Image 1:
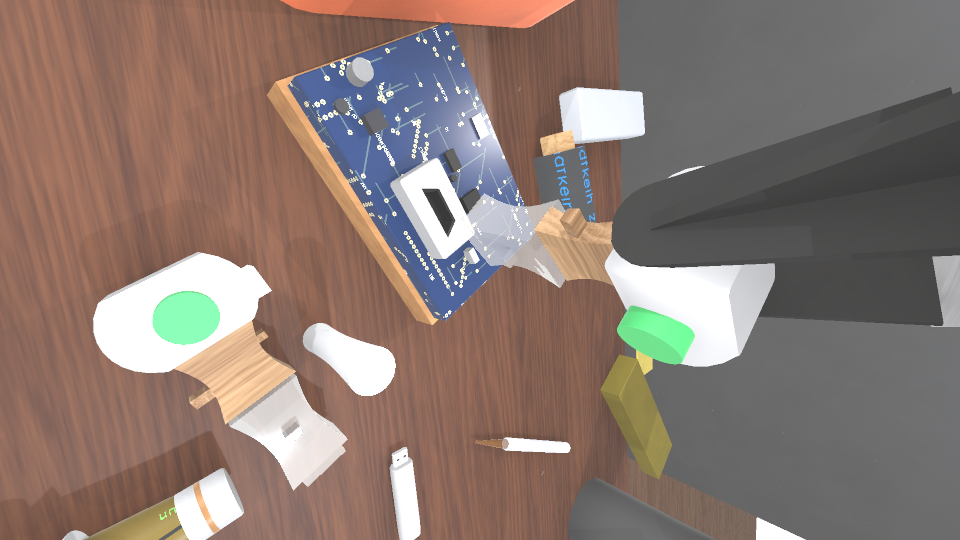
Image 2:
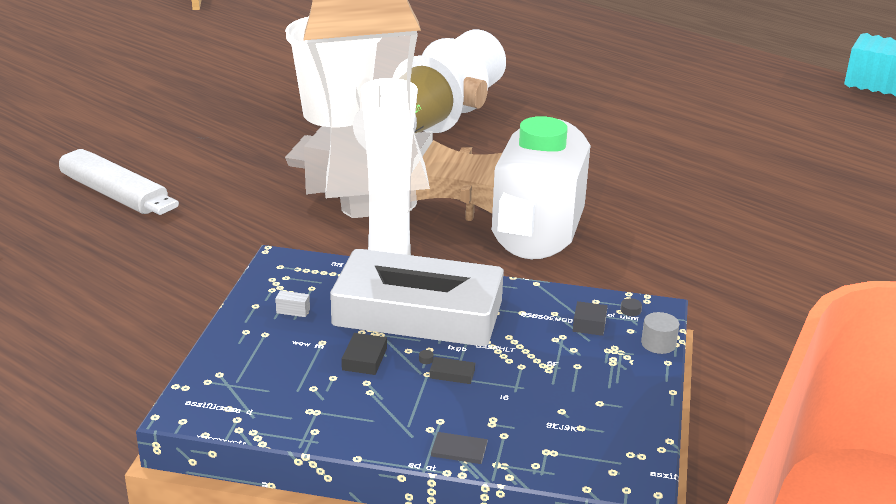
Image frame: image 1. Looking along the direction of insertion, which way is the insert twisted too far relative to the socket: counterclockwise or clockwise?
counterclockwise

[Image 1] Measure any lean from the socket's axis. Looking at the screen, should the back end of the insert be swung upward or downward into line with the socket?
upward

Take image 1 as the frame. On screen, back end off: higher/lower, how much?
Lower, 8.8°

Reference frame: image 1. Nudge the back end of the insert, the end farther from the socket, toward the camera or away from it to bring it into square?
Away from it

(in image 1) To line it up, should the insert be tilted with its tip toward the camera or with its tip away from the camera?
Tilt it 2.7° with its tip toward the camera.

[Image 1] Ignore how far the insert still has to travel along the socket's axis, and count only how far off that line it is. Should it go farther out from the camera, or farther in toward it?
Farther in toward the camera, 4 mm.

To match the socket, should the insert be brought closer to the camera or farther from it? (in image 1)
Closer

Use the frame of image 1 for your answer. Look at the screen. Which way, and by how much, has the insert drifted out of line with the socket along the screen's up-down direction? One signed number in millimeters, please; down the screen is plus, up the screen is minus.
+9 mm

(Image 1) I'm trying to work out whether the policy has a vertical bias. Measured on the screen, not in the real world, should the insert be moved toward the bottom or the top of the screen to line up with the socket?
Top

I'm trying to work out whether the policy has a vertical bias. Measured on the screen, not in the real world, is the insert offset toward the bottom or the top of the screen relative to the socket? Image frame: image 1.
Bottom
